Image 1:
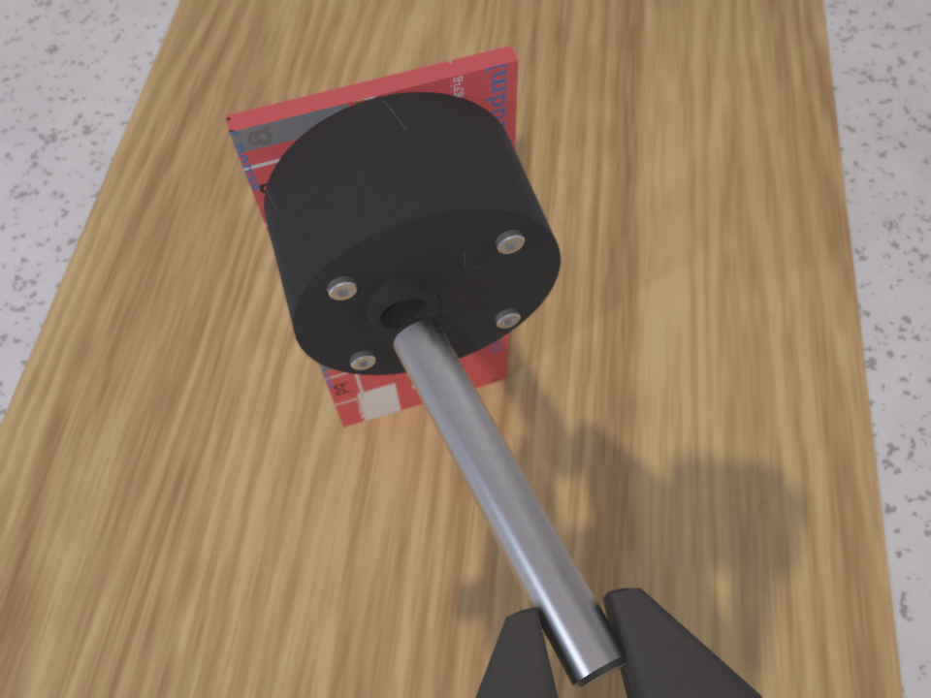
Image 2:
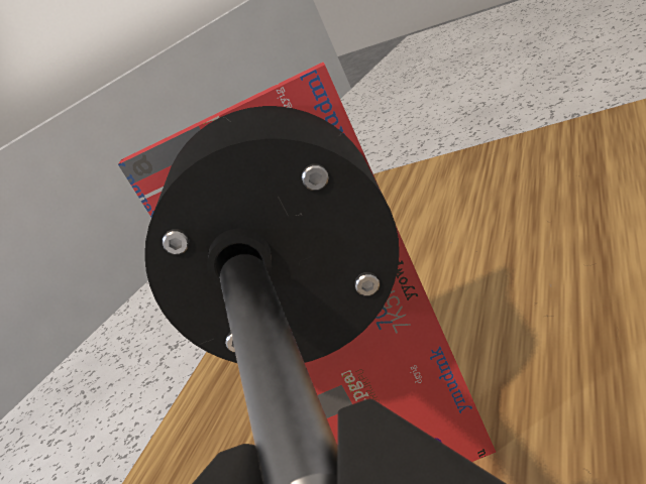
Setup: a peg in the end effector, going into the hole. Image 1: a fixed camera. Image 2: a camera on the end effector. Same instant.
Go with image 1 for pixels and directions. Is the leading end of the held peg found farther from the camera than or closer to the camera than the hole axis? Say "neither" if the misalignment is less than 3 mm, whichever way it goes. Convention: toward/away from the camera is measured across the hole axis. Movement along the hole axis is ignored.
neither

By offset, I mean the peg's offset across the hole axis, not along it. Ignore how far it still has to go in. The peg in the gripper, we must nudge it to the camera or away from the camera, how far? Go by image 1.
To the camera, 1 mm.

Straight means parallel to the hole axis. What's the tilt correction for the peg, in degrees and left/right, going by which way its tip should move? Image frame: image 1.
9° right
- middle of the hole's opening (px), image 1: (405, 315)
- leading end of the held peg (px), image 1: (414, 333)
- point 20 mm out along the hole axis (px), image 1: (428, 386)
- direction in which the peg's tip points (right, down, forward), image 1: [-0.45, -0.77, 0.46]
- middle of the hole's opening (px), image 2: (239, 265)
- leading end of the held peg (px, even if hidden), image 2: (243, 275)
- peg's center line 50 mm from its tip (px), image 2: (274, 376)
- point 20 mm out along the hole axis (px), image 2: (237, 303)
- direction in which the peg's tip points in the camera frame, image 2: [-0.22, -0.34, 0.92]
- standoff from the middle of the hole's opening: 5 mm
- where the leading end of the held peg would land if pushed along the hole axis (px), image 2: (243, 266)
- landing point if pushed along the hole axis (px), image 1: (409, 315)
